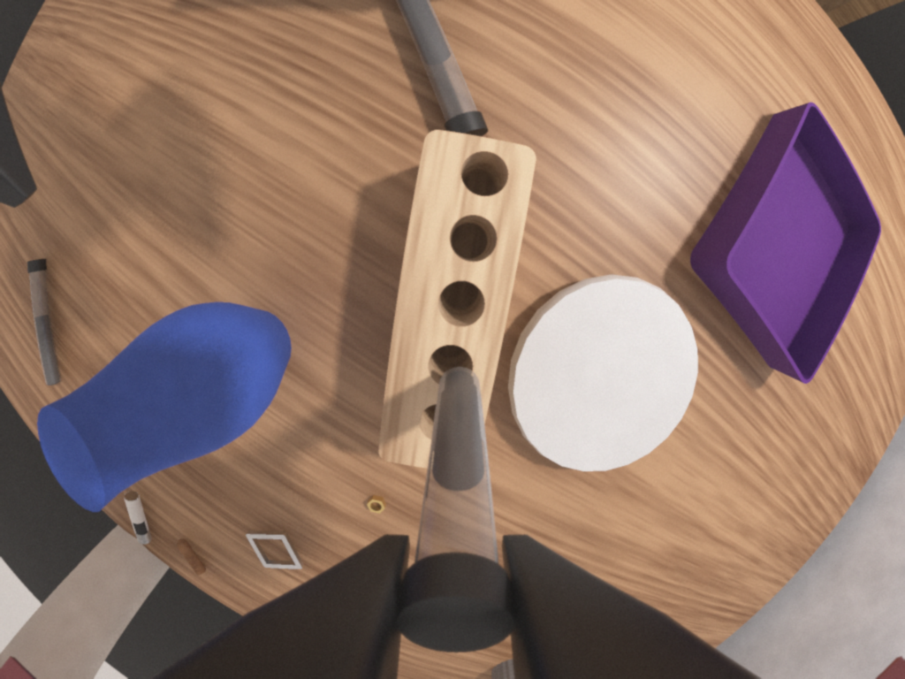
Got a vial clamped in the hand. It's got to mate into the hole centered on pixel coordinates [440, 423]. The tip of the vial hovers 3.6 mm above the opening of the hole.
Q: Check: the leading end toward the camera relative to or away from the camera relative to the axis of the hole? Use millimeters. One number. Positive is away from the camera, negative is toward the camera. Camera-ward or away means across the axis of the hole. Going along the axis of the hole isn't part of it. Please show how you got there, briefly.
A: Leading end at (459, 385), hole at (440, 423)
Gap along the axis ≈ 3.6 mm
Pushed straight in, it lands at (459, 381)
Its miss has a component of 42.1 px toward the camera
Scale that way ≈ 2.33 px/mm
Offset = 42.1 / 2.33 = 18.1 mm
Final answer: -18.1

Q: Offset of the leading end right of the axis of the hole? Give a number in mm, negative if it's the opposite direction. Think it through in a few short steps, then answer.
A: Leading end at (459, 385), hole at (440, 423)
Gap along the axis ≈ 3.6 mm
Pushed straight in, it lands at (459, 381)
Its miss has a component of 17.5 px right
Scale that way ≈ 2.54 px/mm
Offset = 17.5 / 2.54 = 6.9 mm
Final answer: 6.9

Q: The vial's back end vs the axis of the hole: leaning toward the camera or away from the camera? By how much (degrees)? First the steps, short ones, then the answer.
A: If it were straight, the vial would be seen about 20° from end-on
It's seen about 23° from end-on
Its back end leans 23 - 20 = 3° away from the camera, so its leading end points toward the camera
Final answer: Away, 3 degrees

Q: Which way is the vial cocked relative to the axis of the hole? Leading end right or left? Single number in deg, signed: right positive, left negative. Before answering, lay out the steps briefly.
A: Leading end at (459, 385)
50 mm back along its center line: (458, 458)
If it were straight, that would be at (461, 451)
The difference has a component of 2.7 px left
At about 3.86 px/mm, that's 2.7 / 3.86 = 0.7 mm
Its back end leans asin(0.7 / 50) = 1° that way, so its leading end points right
Final answer: 1
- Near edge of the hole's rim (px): (441, 403)
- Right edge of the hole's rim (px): (461, 424)
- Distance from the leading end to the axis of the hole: 19.4 mm
